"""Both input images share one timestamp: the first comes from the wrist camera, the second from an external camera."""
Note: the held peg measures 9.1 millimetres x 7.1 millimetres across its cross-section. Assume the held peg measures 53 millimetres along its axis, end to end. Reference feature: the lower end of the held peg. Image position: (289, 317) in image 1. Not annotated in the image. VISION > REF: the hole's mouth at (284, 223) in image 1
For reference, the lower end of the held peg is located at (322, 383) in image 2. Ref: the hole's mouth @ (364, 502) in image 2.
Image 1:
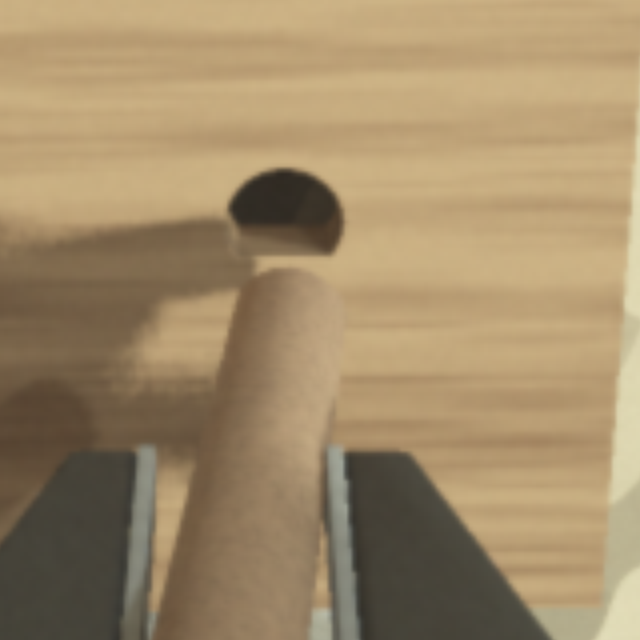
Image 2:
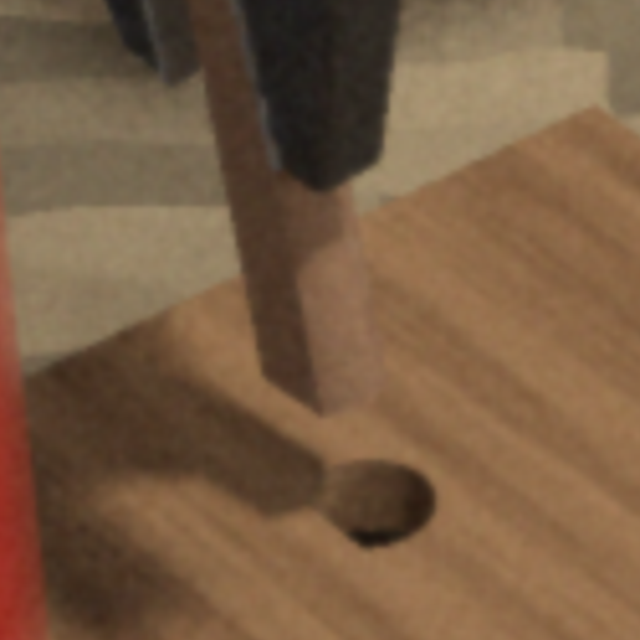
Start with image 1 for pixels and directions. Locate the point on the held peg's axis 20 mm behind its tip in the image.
(263, 458)

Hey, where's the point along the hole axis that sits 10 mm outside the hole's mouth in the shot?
(287, 275)

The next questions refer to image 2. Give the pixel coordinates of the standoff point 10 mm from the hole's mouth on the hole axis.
(354, 391)

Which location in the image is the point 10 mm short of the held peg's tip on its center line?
(299, 261)

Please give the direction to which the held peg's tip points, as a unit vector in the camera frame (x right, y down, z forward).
[0.06, 0.75, 0.66]

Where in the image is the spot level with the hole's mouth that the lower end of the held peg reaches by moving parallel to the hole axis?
(335, 518)

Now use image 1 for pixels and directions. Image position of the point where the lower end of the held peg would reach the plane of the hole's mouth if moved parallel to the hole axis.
(285, 251)

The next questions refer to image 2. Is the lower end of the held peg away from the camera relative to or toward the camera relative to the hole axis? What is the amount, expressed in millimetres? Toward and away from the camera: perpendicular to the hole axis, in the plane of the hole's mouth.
1.6 mm toward

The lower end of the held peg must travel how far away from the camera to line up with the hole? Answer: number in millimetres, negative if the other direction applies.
1.6

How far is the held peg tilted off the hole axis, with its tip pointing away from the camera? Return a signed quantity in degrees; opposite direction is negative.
-5
